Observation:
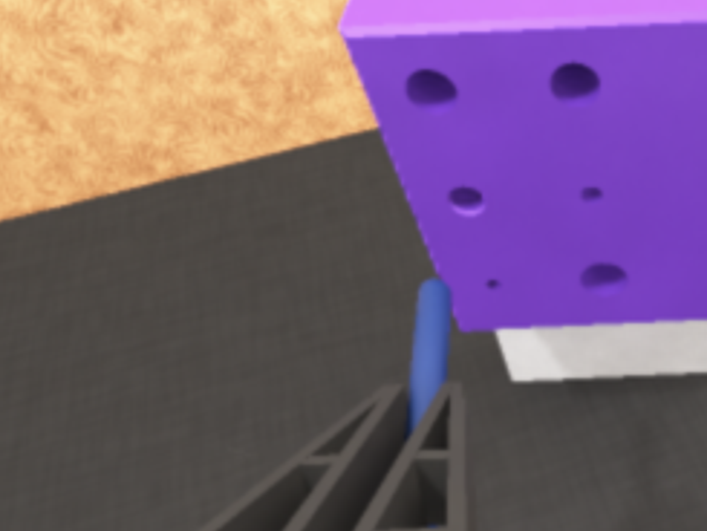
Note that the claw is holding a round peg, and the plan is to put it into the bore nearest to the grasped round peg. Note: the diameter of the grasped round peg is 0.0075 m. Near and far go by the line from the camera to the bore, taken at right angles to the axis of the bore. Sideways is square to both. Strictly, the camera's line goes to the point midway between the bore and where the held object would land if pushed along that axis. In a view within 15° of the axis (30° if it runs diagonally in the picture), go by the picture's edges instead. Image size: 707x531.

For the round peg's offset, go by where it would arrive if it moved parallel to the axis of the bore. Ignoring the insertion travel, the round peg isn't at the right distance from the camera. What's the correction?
Bring it closer to the camera.

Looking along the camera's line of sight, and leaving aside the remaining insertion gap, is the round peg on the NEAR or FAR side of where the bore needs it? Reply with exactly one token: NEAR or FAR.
FAR

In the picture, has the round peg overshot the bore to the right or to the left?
It has overshot to the left.

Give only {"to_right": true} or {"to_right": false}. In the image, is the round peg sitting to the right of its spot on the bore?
{"to_right": false}

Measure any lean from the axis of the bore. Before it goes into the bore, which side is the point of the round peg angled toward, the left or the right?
It's angled toward the left.

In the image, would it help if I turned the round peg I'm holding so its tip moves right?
Yes

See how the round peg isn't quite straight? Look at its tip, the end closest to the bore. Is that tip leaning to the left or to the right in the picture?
Left
